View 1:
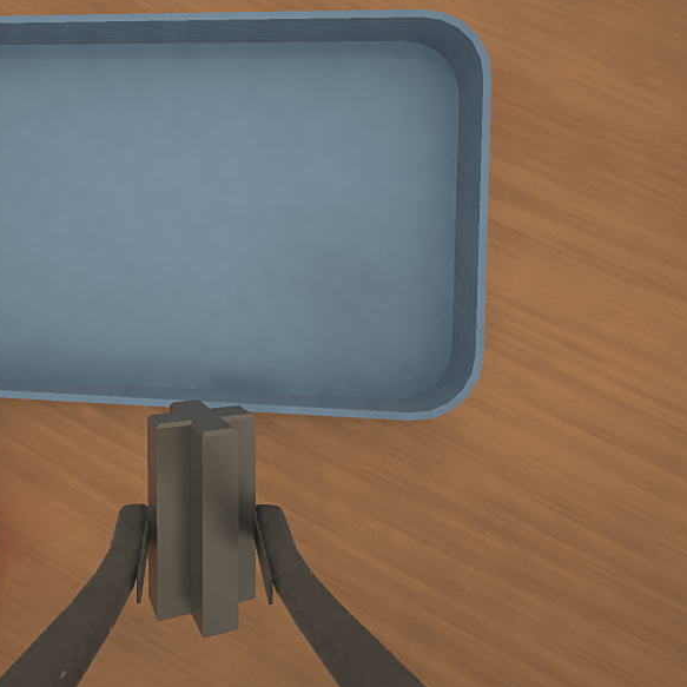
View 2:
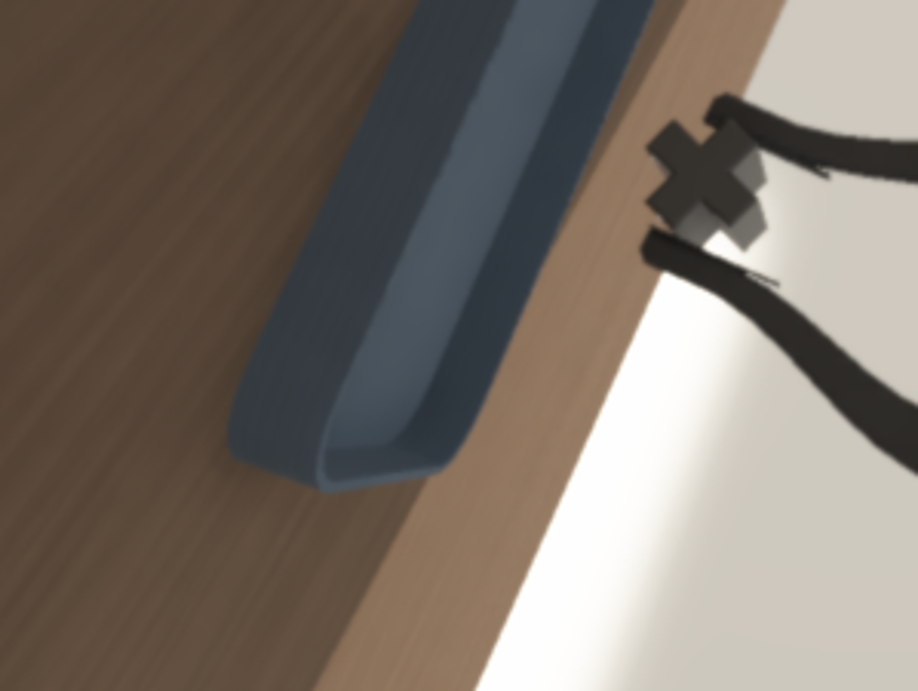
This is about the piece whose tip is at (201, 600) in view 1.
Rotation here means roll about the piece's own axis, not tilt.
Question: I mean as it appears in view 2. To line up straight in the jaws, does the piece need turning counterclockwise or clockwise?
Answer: Counterclockwise
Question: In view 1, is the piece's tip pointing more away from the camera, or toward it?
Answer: Away
